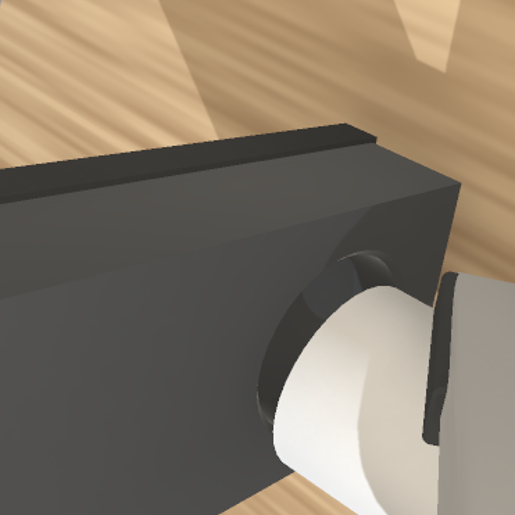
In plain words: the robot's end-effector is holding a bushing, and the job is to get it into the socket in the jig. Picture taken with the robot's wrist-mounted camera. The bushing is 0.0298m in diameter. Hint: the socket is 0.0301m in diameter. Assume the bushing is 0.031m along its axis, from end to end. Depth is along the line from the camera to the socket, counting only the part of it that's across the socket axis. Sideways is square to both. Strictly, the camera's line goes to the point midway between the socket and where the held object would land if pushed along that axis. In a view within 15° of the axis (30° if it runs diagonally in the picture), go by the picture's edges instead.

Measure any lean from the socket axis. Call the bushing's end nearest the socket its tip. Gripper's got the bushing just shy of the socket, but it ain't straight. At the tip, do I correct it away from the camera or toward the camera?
Away
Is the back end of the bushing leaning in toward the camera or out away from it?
away
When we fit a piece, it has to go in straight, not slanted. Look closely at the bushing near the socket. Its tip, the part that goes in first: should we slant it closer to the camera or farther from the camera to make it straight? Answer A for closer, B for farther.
B
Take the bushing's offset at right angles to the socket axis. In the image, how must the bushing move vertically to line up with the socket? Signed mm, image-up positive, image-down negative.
+3 mm
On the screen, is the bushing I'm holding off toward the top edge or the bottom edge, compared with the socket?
bottom
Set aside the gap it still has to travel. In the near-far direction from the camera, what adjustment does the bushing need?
Move it farther from the camera.
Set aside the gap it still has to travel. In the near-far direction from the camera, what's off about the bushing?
It's too near the camera.
